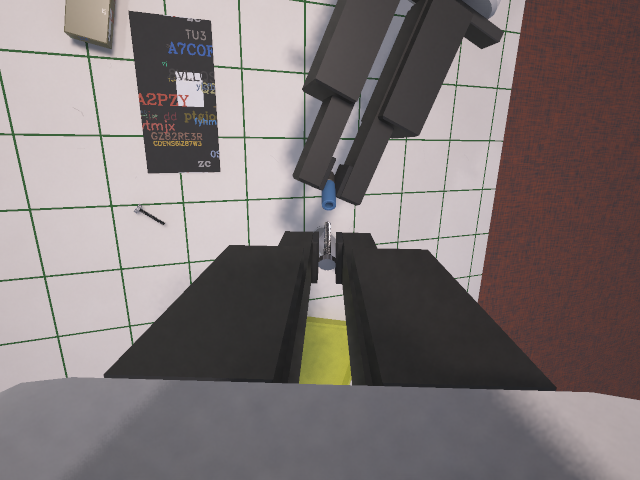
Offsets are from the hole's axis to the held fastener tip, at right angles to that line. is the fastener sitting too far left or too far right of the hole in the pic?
too far left
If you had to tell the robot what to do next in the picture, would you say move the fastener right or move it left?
I'd say move it right.
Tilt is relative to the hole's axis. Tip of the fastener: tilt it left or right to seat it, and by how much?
Left by 2°
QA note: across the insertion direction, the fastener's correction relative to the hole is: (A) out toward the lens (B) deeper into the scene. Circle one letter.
B
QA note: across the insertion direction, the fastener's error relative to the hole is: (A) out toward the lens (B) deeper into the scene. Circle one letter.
A
